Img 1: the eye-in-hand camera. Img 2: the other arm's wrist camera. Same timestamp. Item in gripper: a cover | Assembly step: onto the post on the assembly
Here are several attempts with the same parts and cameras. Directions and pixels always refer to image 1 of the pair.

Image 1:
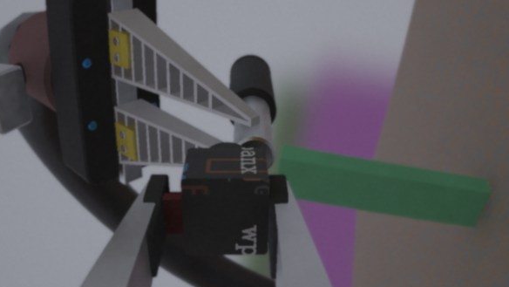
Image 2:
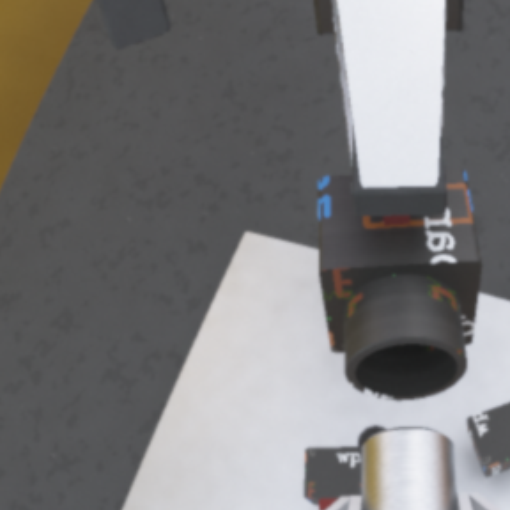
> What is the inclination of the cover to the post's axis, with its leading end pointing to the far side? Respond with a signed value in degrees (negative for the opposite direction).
+2
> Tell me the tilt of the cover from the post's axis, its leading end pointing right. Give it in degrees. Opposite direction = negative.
-1
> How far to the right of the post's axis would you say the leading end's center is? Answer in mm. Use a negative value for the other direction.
-9.8
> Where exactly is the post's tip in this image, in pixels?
(254, 157)
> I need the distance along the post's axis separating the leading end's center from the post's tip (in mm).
8.8

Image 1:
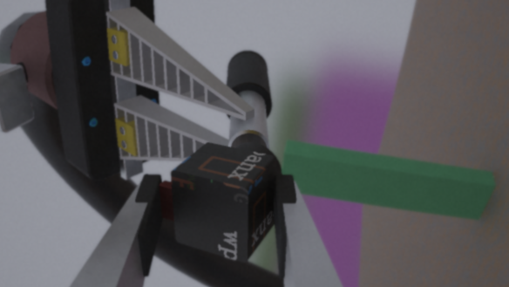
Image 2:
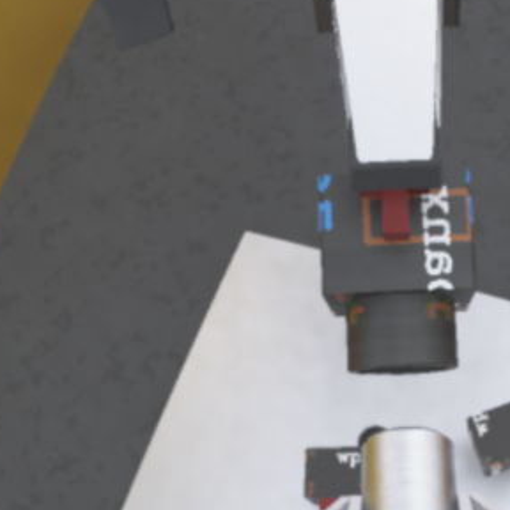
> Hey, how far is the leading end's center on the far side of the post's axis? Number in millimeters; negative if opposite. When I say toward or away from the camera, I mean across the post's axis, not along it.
-0.4
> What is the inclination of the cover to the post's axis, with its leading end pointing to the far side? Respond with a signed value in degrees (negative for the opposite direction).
+1
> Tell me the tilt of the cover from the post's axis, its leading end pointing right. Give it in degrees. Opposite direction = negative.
+25
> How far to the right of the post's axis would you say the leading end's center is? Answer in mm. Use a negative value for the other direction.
+2.2
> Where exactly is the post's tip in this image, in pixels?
(248, 149)
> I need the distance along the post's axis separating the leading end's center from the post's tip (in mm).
16.1

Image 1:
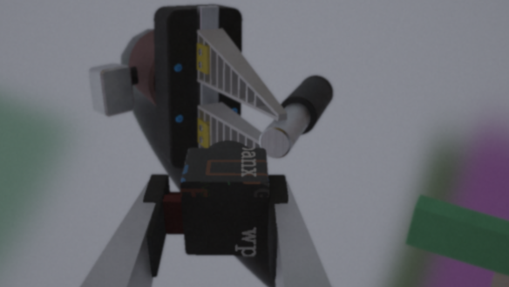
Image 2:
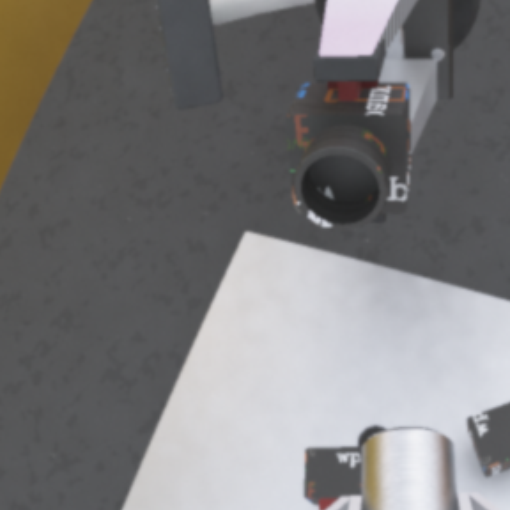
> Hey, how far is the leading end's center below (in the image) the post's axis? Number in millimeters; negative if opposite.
-12.6
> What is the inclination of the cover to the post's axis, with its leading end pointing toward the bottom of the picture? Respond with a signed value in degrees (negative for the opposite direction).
-5
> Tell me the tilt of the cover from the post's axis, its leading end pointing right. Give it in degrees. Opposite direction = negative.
-19
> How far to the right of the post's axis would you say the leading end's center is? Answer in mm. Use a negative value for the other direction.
-0.3
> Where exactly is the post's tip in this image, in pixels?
(274, 143)
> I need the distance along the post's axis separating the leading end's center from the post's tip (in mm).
60.2

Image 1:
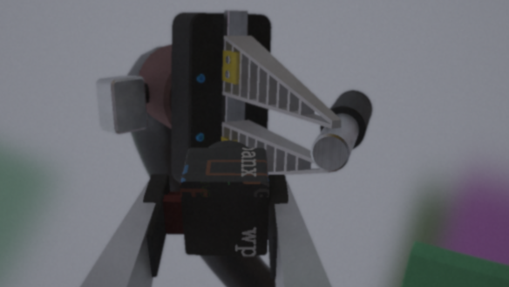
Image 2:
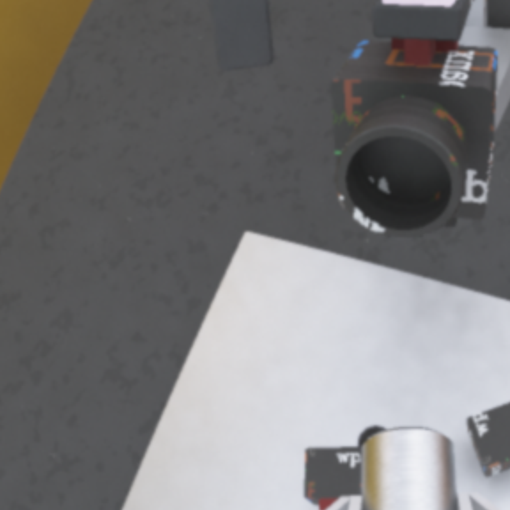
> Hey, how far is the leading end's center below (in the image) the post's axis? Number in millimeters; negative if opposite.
-0.9
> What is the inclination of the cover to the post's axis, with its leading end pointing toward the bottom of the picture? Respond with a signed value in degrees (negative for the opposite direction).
-12
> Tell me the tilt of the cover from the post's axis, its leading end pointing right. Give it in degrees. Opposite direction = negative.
-17
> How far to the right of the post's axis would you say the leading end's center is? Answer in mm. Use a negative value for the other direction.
-32.2
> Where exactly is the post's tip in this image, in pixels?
(329, 153)
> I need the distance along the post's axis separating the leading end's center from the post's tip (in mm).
30.5

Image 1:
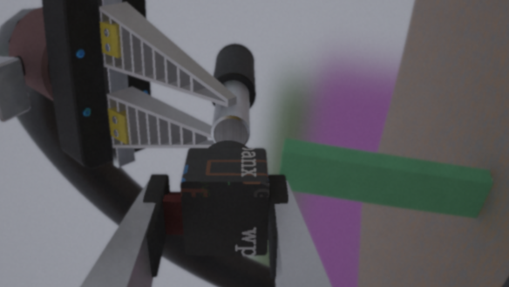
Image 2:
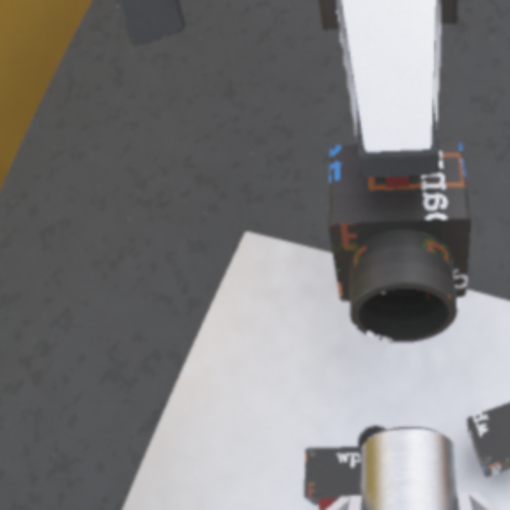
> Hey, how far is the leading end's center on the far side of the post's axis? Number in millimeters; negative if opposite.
0.0
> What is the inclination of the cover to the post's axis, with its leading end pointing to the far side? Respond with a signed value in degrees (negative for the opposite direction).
0
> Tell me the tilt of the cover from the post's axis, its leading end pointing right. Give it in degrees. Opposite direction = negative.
0
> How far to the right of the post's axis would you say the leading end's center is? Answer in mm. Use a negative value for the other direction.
0.0
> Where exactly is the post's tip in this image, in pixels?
(230, 134)
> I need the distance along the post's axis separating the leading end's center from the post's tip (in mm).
27.0

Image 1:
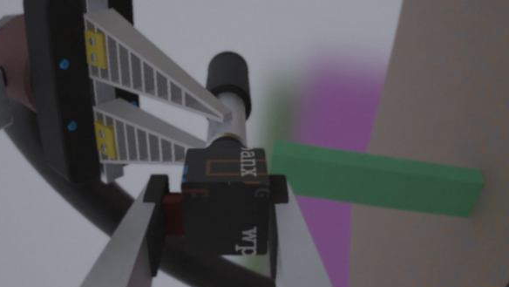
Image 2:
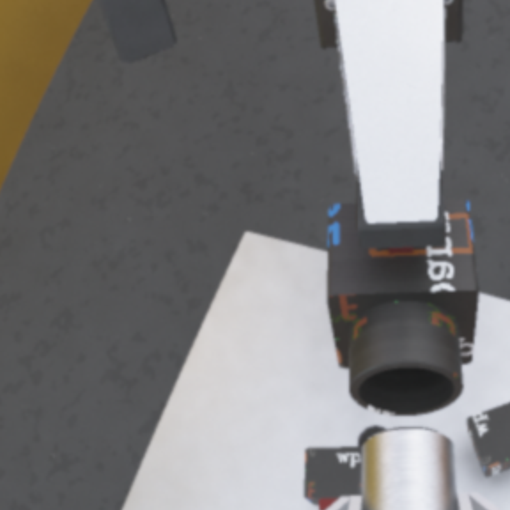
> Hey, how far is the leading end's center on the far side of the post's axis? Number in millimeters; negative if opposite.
0.0
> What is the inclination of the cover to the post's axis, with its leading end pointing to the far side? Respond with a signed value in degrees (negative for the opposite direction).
0
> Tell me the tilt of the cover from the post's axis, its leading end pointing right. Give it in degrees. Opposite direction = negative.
0
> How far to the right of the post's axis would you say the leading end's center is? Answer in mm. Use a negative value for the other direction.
+0.1
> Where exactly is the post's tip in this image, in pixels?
(226, 152)
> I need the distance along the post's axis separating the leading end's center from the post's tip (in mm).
10.5
